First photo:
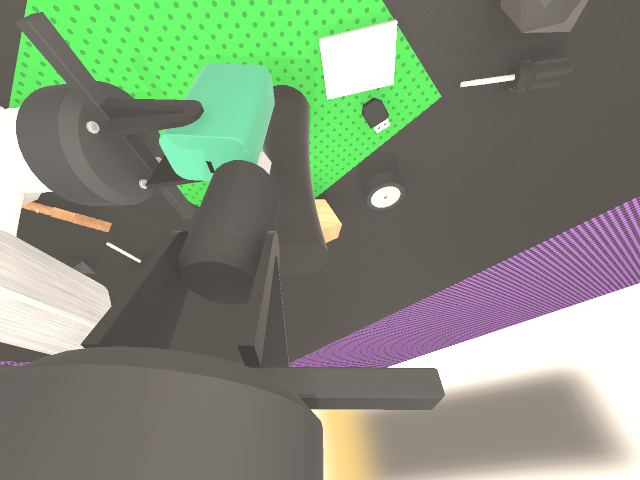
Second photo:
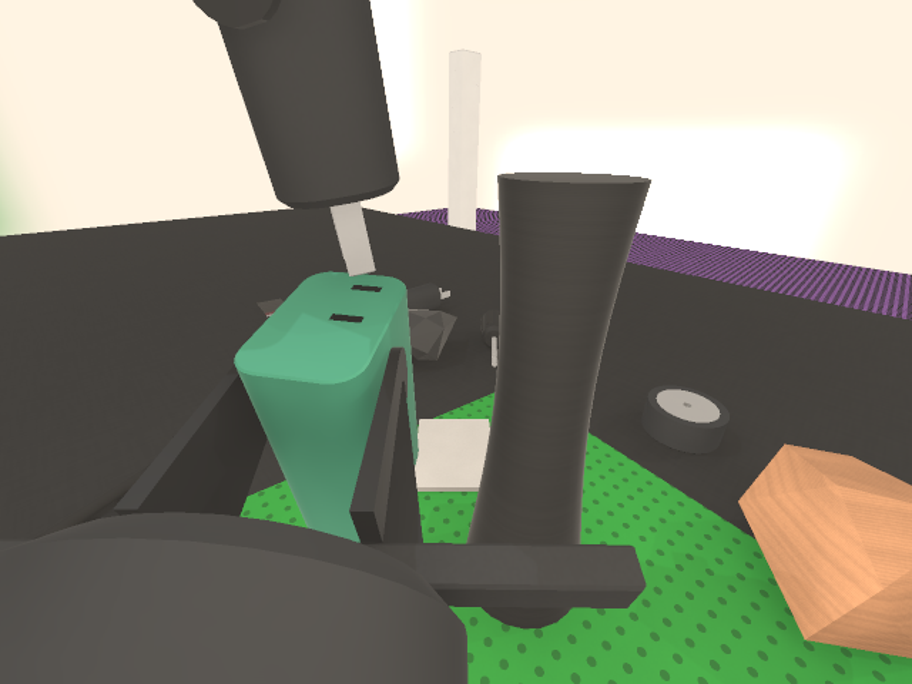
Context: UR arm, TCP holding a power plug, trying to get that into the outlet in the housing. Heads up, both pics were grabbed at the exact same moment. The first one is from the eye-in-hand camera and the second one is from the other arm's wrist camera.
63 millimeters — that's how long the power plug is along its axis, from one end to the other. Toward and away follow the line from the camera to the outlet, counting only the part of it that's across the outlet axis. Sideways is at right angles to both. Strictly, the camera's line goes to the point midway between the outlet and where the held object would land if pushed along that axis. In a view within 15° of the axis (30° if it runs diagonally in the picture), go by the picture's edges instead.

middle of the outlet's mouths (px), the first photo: (224, 168)
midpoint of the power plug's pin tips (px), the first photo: (254, 163)
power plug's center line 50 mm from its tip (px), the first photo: (231, 250)
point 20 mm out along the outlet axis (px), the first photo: (212, 200)
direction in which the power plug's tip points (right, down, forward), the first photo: [0.00, -0.76, 0.65]
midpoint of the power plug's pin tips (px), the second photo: (358, 265)
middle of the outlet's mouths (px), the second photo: (357, 302)
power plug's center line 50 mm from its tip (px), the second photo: (295, 9)
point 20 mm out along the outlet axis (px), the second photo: (342, 214)
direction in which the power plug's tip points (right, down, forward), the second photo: [0.10, 0.83, 0.55]
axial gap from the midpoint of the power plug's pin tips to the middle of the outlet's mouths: 1.1 mm
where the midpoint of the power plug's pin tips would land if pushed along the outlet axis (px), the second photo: (359, 269)
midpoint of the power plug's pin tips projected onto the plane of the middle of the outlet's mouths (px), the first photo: (254, 161)
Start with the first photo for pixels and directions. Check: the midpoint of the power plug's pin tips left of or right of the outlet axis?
right
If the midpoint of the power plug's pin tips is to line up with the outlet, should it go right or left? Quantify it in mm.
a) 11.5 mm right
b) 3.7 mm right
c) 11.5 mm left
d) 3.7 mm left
c
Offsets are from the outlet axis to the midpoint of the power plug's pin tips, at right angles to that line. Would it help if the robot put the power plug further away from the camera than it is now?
Yes
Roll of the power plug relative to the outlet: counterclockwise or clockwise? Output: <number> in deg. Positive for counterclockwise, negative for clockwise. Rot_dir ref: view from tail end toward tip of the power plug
29
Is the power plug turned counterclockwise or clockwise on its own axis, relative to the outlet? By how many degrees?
counterclockwise, 29°
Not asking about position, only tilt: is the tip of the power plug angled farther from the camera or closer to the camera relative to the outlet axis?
farther
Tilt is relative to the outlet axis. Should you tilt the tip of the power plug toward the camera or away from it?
toward
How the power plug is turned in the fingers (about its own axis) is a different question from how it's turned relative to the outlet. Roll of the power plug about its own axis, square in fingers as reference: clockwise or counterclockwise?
counterclockwise
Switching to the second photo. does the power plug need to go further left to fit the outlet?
yes
